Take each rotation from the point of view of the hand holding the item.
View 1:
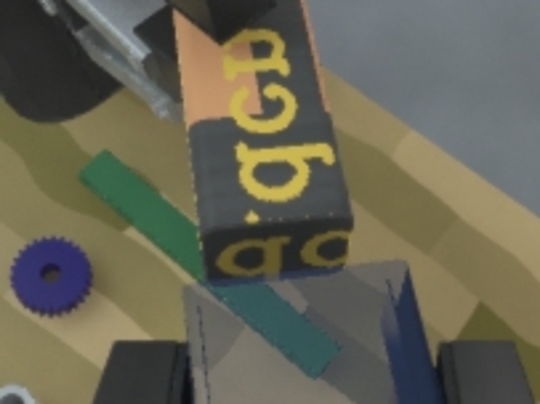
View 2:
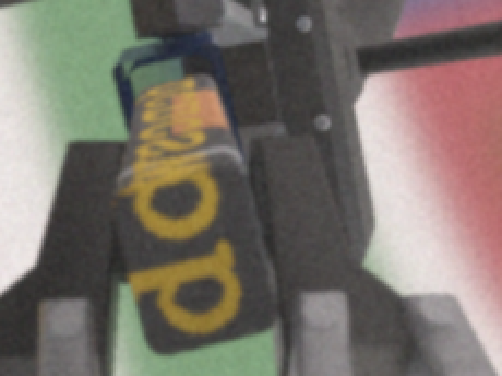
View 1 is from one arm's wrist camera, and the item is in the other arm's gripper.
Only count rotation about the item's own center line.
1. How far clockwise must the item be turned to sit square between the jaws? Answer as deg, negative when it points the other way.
11.9

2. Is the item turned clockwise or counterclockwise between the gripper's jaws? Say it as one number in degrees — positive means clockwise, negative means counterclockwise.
-11.9
